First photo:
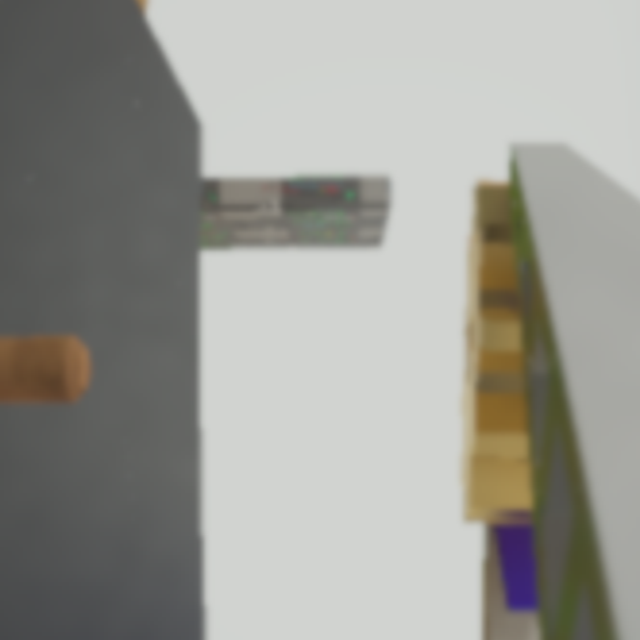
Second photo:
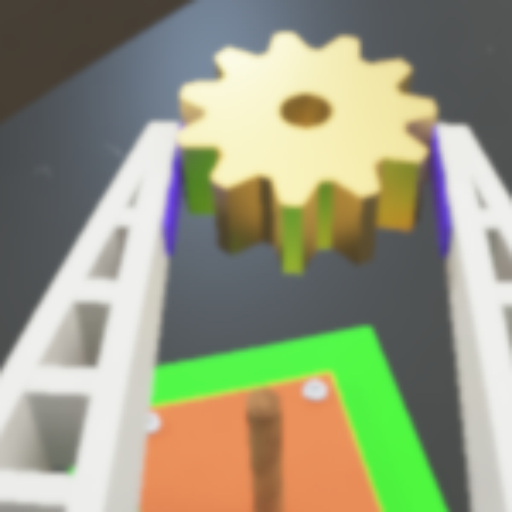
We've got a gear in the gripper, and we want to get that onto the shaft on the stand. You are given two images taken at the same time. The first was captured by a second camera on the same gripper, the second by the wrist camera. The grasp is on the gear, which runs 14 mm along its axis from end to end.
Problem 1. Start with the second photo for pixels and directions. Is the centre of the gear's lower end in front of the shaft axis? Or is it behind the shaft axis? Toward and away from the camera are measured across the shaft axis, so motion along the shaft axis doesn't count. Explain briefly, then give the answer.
The second photo: leading end at (305, 179), shaft at (263, 398)
The first photo: leading end at (469, 351), shaft at (85, 368)
Let g be the gap along the axis, d the offset away from the second photo's camera, and s the offset to the right in the second photo
s ≈ 7.7 mm
In the second photo it looks 33.8 mm out along the axis: 0.6 g + 0.8 d - 0.03 s = 33.8
In the first photo it looks 42.0 mm out along the axis: 0.97 g + 0.19 d + 0.14 s = 42.0
Solving: g = 39.7 mm, d = 12.8 mm
So: behind
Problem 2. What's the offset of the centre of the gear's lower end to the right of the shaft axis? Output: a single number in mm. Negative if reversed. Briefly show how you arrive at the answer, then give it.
Leading end at (305, 179), shaft at (263, 398)
Gap along the axis ≈ 39.6 mm
Pushed straight on, it lands at (304, 341)
Its miss has a component of 42.4 px to the right
Scale that way ≈ 5.53 px/mm
Offset = 42.4 / 5.53 = 7.7 mm
So: 7.7
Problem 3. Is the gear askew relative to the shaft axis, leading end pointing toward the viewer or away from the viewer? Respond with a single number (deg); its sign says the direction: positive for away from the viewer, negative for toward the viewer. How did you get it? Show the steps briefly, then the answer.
If it were straight, the gear would be seen about 49° from end-on
It's seen about 45° from end-on
Its back end leans 49 - 45 = 4° toward the viewer, so its leading end points away from the viewer
So: 4
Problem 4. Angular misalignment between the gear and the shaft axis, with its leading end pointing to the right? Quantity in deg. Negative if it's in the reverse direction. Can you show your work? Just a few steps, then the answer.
Leading end at (305, 179)
10 mm back along its center line: (305, 132)
If it were straight, that would be at (305, 129)
The difference has a component of 0.2 px to the left
At about 6.64 px/mm, that's 0.2 / 6.64 = 0.0 mm
Its back end leans asin(0.0 / 10) = 0° that way
So: 0
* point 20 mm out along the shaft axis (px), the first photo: (285, 366)
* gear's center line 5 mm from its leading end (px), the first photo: (514, 353)
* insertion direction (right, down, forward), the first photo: [-1.00, 0.01, -0.04]
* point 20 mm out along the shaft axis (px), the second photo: (260, 325)
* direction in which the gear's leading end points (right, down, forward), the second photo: [0.00, 0.72, 0.70]
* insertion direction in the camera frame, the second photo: [-0.01, 0.77, 0.64]
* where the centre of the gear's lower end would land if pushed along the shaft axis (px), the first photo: (116, 355)
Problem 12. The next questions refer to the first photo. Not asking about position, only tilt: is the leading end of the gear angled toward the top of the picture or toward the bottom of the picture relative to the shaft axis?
up
